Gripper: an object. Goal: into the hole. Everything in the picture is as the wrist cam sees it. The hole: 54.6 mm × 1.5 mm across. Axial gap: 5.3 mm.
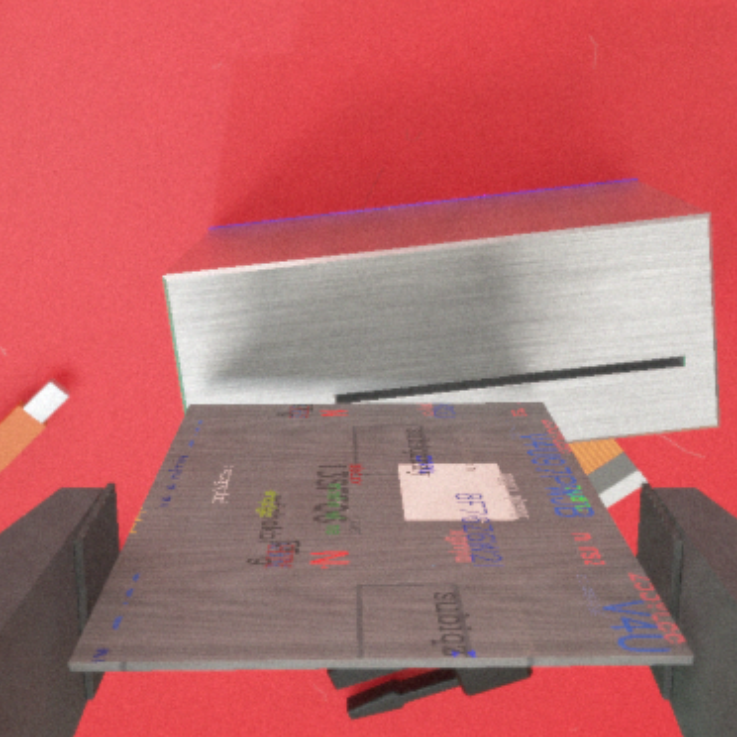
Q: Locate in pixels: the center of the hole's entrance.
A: (509, 380)
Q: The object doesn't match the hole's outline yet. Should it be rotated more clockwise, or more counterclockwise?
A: It should be rotated more counterclockwise.
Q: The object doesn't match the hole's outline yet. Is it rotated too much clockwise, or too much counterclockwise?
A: It's rotated too much clockwise.
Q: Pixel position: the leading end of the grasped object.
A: (366, 405)
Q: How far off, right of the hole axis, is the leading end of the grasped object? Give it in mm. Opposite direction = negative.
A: -22
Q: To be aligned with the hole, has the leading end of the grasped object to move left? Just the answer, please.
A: no
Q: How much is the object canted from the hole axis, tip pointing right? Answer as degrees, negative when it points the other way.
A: -1
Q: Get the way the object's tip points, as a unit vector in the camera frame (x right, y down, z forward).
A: [-0.03, -0.26, 0.96]
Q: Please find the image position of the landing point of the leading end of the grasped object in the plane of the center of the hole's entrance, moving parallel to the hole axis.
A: (367, 397)
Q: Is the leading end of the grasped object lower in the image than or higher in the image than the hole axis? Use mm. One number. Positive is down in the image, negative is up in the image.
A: 3
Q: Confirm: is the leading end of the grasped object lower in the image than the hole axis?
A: yes
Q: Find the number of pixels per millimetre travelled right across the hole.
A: 6.4
